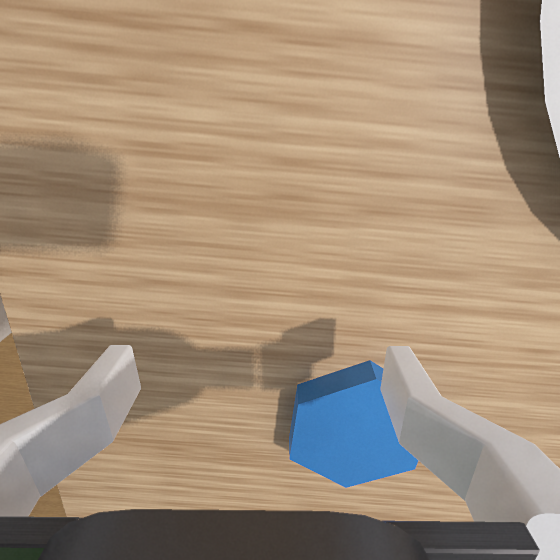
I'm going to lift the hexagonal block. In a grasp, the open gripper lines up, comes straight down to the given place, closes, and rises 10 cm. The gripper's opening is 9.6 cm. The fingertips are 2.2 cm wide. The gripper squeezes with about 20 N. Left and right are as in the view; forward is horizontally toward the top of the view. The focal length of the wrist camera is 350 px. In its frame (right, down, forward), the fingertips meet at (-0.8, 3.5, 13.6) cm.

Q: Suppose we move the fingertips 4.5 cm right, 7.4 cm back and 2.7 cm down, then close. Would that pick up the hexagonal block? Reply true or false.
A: true
